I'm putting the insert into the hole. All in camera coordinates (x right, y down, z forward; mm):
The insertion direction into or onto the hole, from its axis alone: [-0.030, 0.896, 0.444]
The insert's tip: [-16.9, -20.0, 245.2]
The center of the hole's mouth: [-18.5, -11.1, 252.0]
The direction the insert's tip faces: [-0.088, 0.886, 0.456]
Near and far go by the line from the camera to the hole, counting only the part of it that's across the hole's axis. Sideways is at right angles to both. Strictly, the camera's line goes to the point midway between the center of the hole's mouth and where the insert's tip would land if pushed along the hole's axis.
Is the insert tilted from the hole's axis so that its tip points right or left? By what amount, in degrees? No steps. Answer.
left, 3.3°
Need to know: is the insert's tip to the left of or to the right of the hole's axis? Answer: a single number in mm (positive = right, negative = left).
1.1
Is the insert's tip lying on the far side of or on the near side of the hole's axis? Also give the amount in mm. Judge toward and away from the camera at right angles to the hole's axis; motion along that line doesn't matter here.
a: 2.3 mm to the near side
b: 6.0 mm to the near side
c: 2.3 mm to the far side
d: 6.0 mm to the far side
a
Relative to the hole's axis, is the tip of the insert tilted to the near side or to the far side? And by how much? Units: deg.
far side, 1.1°
